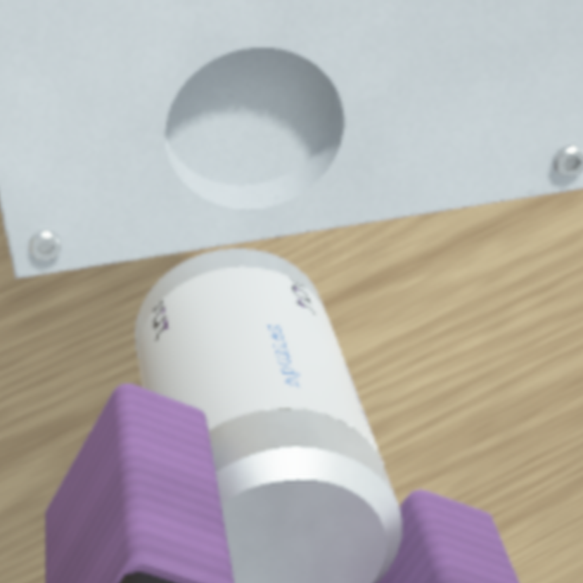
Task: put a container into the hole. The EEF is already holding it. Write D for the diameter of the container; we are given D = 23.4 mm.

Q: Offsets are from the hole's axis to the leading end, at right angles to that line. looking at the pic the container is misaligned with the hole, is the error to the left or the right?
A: to the left
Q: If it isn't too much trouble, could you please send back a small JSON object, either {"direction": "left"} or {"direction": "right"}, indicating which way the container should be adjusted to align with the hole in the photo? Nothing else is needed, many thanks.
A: {"direction": "right"}
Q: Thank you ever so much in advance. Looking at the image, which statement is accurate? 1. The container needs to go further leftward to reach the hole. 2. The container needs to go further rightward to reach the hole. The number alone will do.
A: 2
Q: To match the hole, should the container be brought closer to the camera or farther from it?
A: Closer
